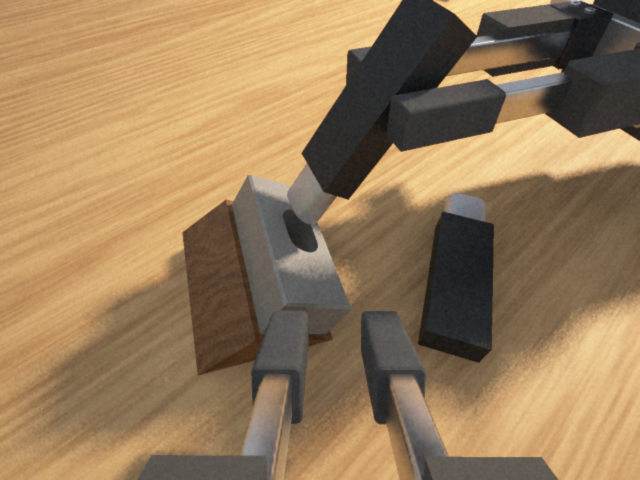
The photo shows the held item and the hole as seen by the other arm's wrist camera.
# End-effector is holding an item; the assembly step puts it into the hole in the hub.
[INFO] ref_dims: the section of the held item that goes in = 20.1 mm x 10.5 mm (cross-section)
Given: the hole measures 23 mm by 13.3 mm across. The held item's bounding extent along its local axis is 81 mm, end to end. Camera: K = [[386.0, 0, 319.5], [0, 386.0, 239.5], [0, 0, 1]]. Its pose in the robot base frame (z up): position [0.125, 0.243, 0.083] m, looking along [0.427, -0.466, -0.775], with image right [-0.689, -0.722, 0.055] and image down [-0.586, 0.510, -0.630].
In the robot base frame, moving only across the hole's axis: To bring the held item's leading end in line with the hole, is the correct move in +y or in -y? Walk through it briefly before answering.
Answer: Move right ≈ 4.9 mm, along [-0.87, -0.32, -0.38]
Move away from the camera ≈ -3.2 mm, along [0.44, -0.84, -0.31]
y: 4.9 × -0.32 + -3.2 × -0.84 = 1.1 mm
So: +y
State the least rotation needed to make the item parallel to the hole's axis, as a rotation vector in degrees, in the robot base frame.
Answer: [-6, -2, -2]
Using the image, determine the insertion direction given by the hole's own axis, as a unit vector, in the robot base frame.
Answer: [0.22, 0.43, -0.87]
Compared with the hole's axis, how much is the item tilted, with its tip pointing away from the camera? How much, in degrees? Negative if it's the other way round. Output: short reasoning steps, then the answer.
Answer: If it were straight, the item would be seen about 57° from end-on
It's seen about 64° from end-on
Its back end leans 64 - 57 = 7° away from the camera, so its tip points towards the camera
So: -7
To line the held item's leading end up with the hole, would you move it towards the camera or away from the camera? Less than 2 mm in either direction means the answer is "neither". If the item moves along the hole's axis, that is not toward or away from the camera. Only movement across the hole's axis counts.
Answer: Towards
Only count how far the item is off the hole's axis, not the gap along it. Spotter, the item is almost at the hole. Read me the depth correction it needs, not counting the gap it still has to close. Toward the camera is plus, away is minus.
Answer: +3.2 mm
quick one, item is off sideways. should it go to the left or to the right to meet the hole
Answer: to the right
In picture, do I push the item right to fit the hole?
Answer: Yes
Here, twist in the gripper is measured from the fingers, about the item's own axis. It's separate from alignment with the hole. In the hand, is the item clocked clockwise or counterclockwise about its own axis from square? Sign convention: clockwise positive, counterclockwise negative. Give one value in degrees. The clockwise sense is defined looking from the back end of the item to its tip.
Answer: -2
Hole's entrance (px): [300, 230]
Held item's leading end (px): [301, 208]
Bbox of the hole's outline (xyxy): [282, 209, 317, 252]
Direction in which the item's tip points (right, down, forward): [-0.55, 0.69, 0.48]
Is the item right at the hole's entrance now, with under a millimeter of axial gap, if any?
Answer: No
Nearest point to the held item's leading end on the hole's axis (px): [308, 218]
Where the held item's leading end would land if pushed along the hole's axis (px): [293, 219]
